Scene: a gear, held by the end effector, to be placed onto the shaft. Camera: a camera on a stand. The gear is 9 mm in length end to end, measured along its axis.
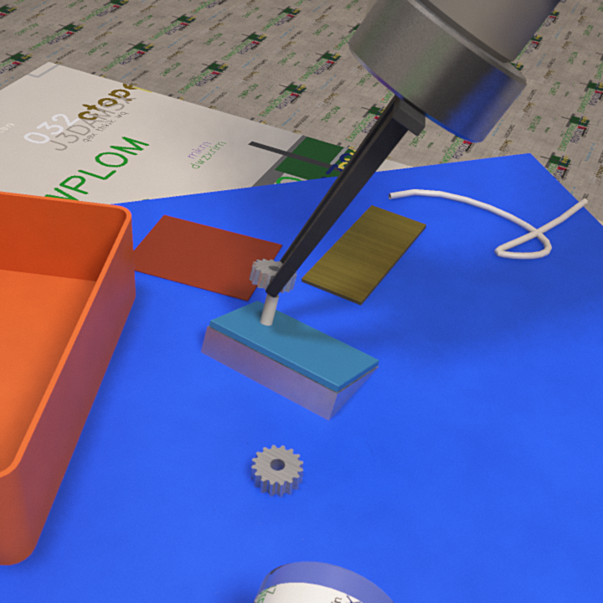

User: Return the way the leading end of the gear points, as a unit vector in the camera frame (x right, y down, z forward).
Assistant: [-0.24, 0.89, 0.39]

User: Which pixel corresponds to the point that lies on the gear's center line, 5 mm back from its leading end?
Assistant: (273, 274)

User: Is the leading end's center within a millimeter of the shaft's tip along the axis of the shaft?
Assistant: No

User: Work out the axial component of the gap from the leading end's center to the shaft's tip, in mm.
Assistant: 7 mm

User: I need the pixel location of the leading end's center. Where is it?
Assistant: (271, 283)

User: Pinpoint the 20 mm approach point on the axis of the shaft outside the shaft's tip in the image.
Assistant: (281, 261)

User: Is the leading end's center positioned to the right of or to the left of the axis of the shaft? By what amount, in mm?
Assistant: Left, 3 mm

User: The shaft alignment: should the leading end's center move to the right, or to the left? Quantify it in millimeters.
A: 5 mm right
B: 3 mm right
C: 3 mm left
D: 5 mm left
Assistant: B

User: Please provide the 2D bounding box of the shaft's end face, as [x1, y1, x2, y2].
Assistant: [267, 292, 279, 297]

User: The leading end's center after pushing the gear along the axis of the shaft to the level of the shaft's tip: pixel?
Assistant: (268, 295)

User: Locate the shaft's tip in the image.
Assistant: (273, 295)

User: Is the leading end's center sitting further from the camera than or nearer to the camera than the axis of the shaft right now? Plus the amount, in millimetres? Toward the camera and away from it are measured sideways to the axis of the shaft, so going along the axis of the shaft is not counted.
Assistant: Nearer, 2 mm
